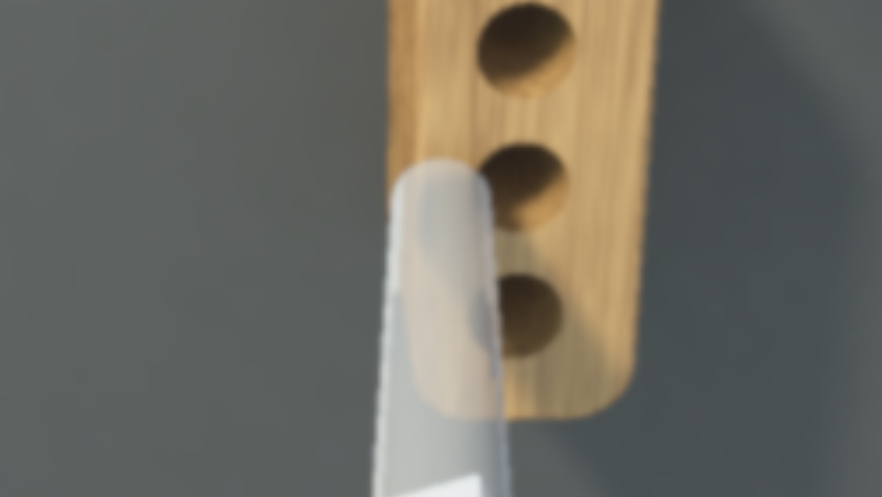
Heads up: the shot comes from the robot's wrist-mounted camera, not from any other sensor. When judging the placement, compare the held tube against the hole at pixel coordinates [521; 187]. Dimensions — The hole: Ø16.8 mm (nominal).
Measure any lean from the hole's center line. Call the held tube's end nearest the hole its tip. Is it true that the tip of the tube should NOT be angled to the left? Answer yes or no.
no

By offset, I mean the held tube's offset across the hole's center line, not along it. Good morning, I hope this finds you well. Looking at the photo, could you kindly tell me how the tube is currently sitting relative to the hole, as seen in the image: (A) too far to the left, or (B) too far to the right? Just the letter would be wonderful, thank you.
A
